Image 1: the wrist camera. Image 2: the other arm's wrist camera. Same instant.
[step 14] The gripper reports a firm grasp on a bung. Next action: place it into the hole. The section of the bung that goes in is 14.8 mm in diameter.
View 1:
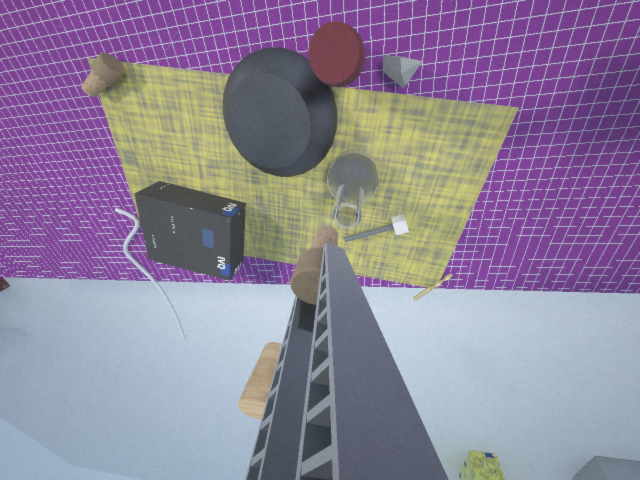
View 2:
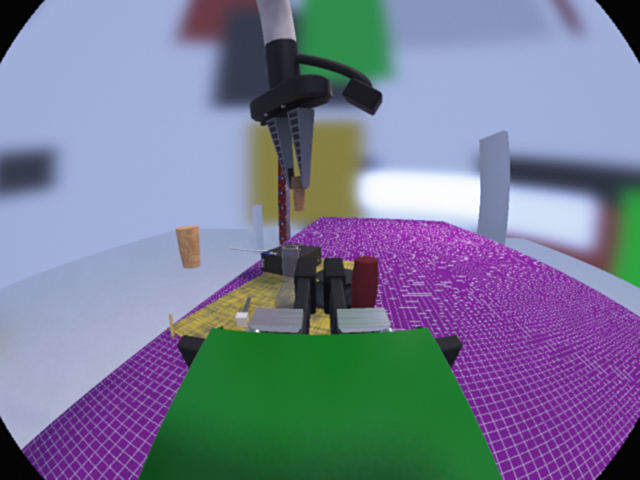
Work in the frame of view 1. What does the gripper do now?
Shift the bung 10 mm to the right and 10 mm away from the viewer. Then slide it straight in.
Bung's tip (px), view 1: (327, 235)
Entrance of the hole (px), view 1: (346, 216)
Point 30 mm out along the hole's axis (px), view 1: (343, 237)
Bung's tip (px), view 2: (299, 210)
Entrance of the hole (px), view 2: (289, 247)
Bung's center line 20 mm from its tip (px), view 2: (299, 195)
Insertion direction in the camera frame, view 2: [0.00, 0.98, 0.21]
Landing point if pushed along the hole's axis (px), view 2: (299, 246)
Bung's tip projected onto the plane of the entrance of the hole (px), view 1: (336, 201)

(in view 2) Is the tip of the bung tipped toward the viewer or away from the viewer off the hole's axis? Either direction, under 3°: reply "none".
none
